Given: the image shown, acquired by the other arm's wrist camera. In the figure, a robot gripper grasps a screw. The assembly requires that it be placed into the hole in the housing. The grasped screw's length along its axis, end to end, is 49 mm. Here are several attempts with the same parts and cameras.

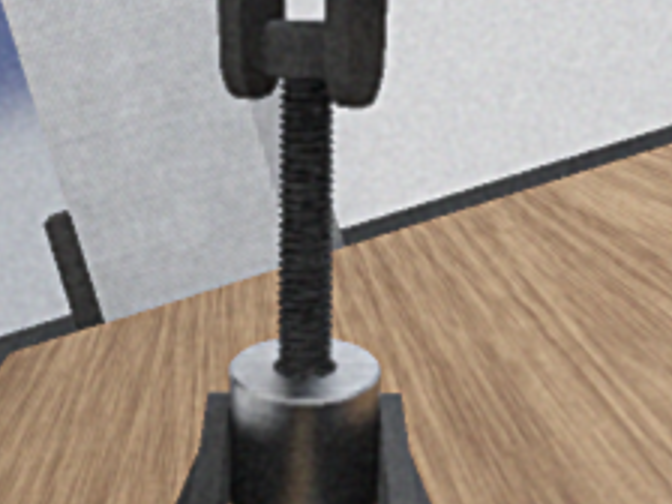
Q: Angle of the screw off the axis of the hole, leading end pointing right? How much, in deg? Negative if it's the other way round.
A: 0.0
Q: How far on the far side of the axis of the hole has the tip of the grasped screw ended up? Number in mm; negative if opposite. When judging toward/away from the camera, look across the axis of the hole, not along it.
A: 0.0
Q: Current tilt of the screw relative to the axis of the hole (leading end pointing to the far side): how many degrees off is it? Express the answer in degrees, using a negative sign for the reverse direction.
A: 0.0
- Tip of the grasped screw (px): [304, 364]
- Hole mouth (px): [304, 365]

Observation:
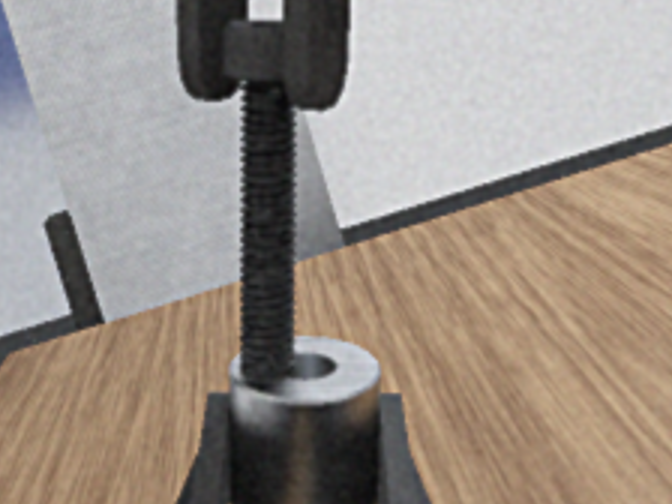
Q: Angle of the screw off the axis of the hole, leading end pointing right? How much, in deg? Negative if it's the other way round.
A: 0.0
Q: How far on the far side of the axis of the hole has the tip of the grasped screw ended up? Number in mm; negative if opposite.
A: -2.8
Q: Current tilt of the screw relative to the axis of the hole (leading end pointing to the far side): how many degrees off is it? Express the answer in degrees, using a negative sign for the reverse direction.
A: 0.0
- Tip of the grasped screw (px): [267, 372]
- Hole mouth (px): [304, 365]

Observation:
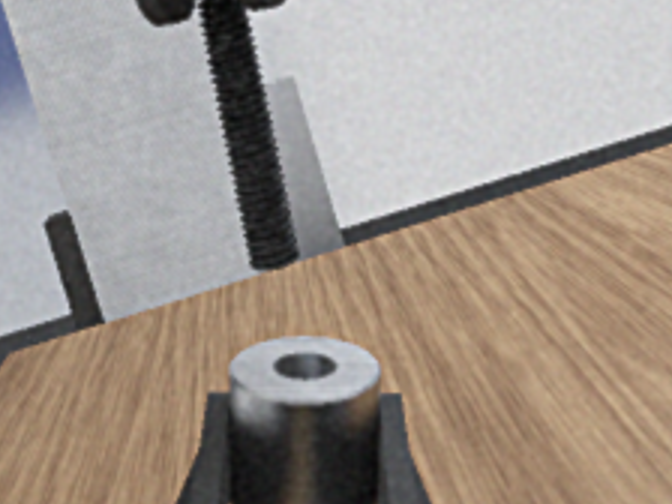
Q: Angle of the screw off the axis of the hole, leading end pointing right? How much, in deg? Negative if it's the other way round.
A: 11.7
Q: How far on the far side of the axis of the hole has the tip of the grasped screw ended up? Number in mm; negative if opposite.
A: 9.7
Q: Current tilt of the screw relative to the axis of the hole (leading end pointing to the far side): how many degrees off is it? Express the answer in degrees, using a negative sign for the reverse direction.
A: 0.5
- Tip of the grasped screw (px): [275, 262]
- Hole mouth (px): [304, 365]

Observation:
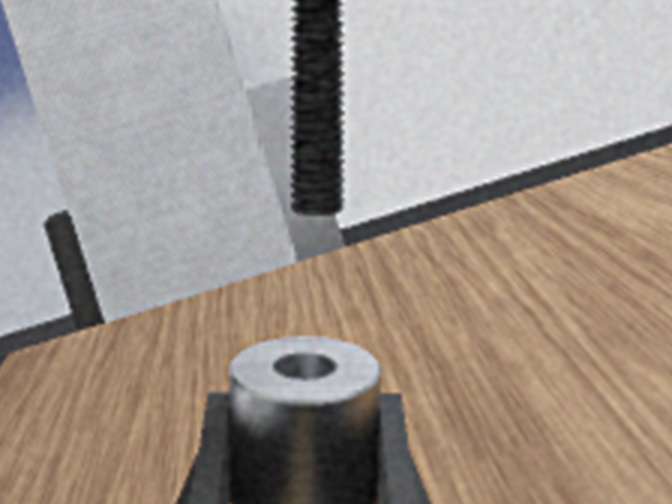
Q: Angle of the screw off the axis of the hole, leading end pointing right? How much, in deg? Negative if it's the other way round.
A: 0.6
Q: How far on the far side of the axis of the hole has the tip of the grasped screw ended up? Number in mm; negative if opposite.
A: 3.6
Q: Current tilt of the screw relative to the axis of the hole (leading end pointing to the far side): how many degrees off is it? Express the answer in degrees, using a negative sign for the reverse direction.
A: -0.3
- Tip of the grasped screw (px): [317, 209]
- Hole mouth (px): [304, 365]

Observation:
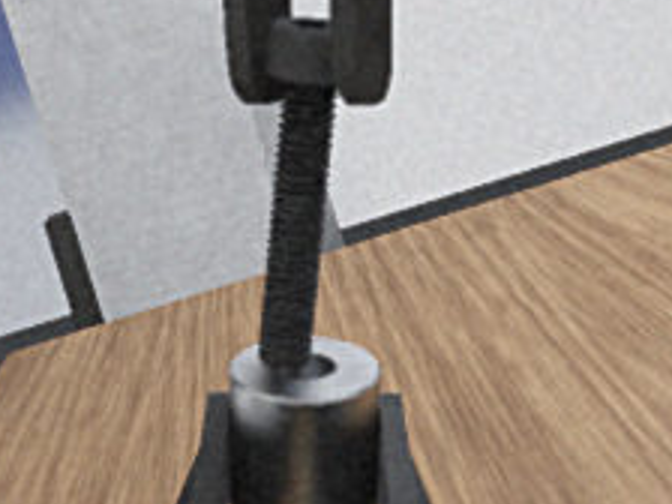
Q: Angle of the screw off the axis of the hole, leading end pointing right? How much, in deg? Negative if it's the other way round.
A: -4.8
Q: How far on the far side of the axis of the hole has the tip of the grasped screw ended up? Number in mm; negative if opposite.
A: 1.3
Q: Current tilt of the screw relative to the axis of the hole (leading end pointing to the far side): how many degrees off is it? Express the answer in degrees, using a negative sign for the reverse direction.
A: 5.2
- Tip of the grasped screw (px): [284, 358]
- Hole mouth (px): [304, 365]

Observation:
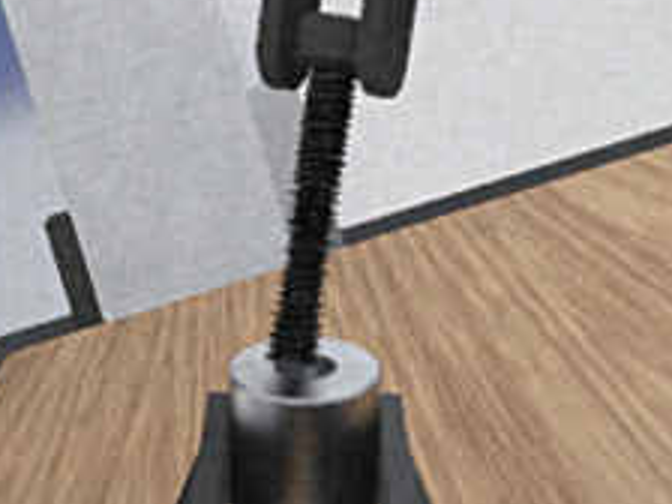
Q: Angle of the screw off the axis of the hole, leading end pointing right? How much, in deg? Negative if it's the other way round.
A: -8.1
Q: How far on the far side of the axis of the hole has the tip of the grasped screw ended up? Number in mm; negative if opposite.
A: -4.0
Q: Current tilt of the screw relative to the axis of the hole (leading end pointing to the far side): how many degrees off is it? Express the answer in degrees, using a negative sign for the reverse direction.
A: -18.5
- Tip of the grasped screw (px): [291, 363]
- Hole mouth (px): [304, 365]

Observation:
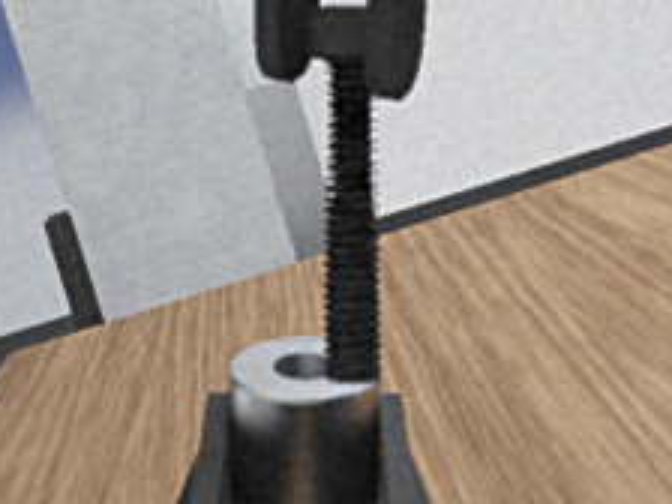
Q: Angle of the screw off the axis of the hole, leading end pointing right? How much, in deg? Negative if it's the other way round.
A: 0.7
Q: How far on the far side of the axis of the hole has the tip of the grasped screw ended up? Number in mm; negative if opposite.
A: -11.0
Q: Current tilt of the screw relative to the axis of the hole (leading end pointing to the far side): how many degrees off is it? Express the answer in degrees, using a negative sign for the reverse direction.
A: -11.7
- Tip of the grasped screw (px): [352, 378]
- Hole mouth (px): [304, 365]

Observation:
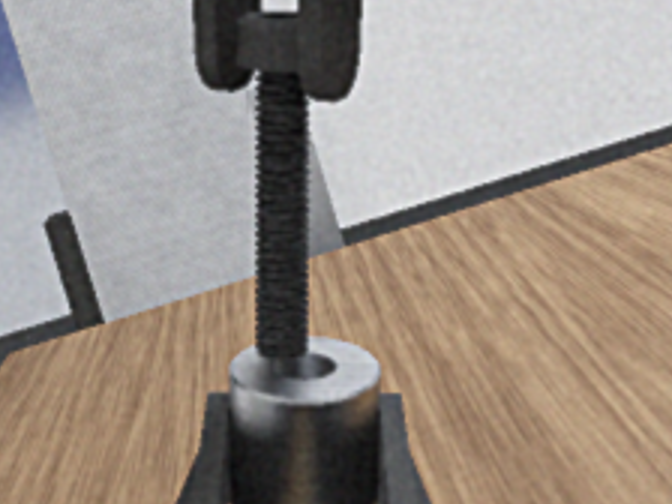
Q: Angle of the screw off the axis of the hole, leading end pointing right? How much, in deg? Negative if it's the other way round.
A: 0.2
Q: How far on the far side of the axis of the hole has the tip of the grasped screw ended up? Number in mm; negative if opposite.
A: 2.6
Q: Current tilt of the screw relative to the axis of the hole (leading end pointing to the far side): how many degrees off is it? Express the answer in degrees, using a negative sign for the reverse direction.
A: 2.4
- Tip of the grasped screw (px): [282, 350]
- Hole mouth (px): [304, 365]
